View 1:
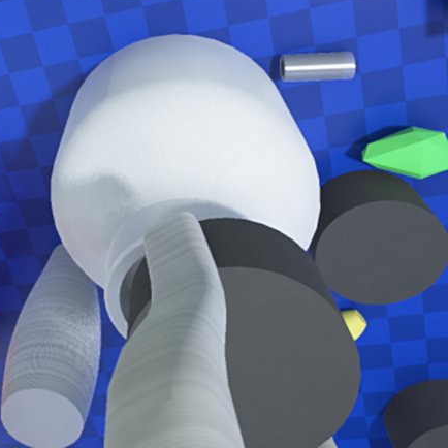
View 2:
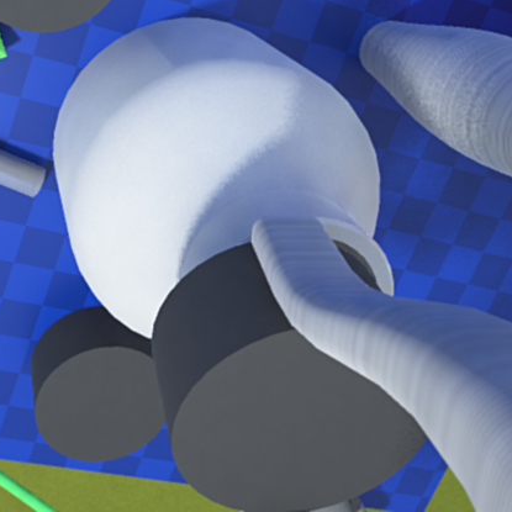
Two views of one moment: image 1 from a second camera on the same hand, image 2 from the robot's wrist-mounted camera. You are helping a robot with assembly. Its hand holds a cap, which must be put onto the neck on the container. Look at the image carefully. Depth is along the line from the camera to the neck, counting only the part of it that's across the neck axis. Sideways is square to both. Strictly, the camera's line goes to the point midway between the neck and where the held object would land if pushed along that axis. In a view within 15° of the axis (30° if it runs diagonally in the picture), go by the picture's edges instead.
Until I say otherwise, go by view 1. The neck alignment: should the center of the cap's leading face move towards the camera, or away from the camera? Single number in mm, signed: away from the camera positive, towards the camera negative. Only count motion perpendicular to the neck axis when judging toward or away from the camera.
3.1
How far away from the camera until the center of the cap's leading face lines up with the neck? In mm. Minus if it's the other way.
3.1
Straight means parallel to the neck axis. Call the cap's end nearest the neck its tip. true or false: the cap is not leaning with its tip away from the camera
false
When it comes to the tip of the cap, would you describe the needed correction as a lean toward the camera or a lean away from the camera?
Toward
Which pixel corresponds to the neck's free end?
(189, 301)
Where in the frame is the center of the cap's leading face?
(227, 306)
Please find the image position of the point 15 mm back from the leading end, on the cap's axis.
(234, 345)
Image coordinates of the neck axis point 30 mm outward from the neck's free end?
(198, 397)
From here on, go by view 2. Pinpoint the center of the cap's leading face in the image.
(266, 330)
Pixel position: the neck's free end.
(298, 312)
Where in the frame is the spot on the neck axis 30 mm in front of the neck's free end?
(368, 413)
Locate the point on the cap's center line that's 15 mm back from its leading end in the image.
(290, 388)
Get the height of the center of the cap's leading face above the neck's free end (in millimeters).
5.8
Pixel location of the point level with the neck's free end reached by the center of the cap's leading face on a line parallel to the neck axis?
(256, 313)
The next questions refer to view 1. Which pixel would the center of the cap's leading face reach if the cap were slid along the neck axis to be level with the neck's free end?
(224, 290)
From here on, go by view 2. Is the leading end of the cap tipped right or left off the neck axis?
Right
